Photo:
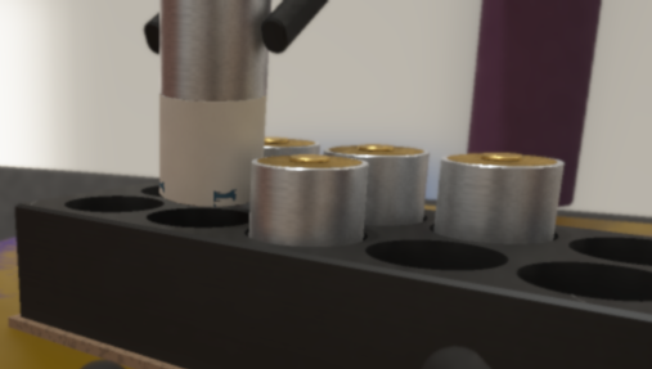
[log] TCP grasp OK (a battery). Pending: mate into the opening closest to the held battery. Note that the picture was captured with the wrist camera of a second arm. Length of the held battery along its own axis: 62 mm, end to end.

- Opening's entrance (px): (200, 217)
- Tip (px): (210, 192)
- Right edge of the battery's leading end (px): (261, 193)
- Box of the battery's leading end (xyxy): [159, 180, 261, 207]
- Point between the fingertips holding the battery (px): (211, 38)
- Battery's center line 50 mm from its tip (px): (214, 30)
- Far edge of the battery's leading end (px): (210, 180)
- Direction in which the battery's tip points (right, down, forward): [0.00, 0.92, 0.40]
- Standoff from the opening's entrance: 7.8 mm
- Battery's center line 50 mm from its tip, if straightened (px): (213, 29)

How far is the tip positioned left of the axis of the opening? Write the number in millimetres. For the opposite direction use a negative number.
-3.0

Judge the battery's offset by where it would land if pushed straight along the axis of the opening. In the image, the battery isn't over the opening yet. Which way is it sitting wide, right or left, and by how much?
Right, 3.0 mm

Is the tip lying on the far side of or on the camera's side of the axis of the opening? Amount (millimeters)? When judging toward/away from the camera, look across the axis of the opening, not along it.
Can't tell exactly from this view: somewhere between 7.0 mm to the camera's side and 3.0 mm to the far side. I'd look again from closer, or from another side.

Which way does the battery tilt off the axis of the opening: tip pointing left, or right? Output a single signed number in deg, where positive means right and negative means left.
0

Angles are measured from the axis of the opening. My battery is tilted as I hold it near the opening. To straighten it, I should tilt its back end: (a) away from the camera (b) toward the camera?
a

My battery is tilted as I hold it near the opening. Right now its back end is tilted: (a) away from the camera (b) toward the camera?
b
